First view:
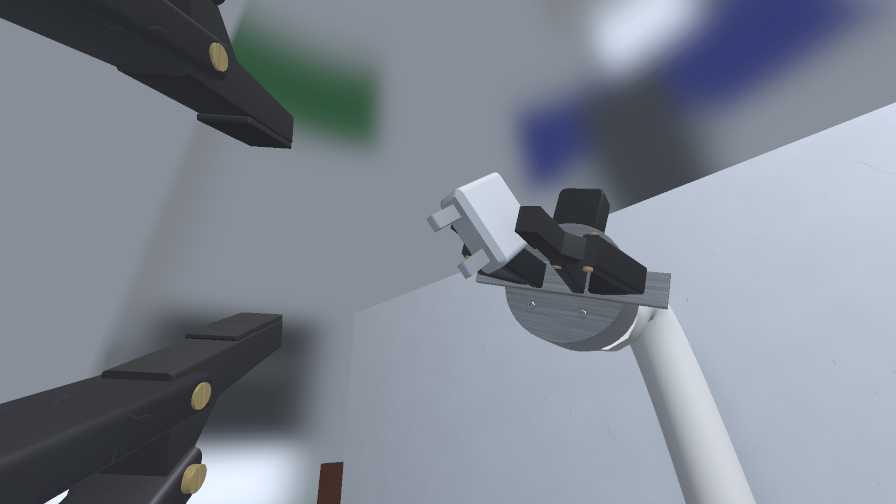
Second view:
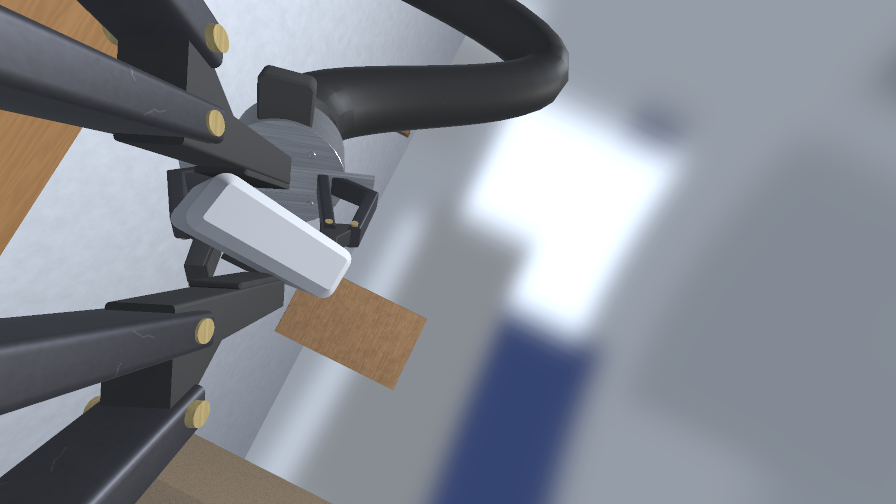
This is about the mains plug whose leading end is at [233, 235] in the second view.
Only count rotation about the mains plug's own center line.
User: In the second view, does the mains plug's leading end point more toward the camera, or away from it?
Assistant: away
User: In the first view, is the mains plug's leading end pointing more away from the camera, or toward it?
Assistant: toward
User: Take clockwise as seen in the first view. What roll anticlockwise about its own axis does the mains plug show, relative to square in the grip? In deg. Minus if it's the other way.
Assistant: 30
